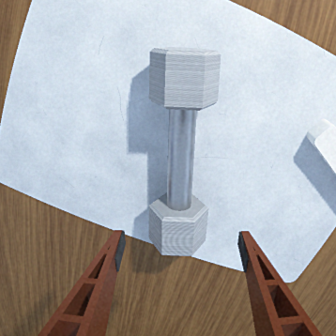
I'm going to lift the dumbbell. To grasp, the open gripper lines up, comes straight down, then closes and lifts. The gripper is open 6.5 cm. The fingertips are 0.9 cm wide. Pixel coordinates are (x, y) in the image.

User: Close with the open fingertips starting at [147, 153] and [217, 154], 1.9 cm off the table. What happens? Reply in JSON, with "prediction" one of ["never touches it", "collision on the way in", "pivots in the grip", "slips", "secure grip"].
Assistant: {"prediction": "secure grip"}
